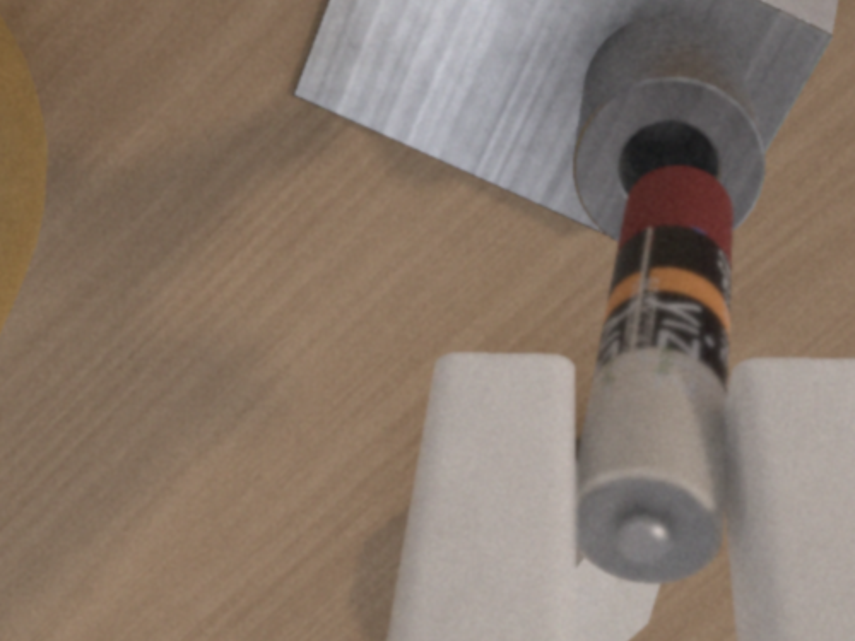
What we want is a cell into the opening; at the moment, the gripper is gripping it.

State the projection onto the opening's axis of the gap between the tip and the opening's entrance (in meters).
0.0251 m

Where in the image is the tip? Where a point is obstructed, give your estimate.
(678, 211)

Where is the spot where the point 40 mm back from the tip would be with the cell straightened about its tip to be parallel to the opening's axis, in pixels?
(695, 442)

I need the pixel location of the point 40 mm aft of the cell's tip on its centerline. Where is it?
(648, 491)

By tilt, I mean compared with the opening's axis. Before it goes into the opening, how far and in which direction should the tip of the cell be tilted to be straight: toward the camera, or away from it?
6.0° away from the camera

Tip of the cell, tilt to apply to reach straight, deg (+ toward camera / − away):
-6.0°

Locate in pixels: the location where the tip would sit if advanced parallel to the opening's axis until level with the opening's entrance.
(672, 127)

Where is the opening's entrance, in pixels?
(668, 170)

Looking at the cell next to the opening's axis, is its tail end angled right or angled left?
Left

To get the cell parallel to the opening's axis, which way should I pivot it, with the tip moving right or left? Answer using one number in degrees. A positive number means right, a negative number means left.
-5.0

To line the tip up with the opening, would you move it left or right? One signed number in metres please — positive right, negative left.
-0.0008

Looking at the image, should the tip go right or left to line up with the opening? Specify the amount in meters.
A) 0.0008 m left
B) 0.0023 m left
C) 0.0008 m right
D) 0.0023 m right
A

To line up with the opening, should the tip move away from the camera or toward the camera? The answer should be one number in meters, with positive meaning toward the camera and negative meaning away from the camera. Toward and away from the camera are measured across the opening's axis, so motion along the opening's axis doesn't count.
-0.0053

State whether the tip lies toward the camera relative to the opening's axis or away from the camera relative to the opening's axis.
Toward

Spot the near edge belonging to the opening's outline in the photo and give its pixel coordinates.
(665, 123)

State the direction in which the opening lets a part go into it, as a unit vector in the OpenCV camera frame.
[0.10, -0.42, 0.90]

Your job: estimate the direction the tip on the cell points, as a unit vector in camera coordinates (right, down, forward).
[0.18, -0.52, 0.84]
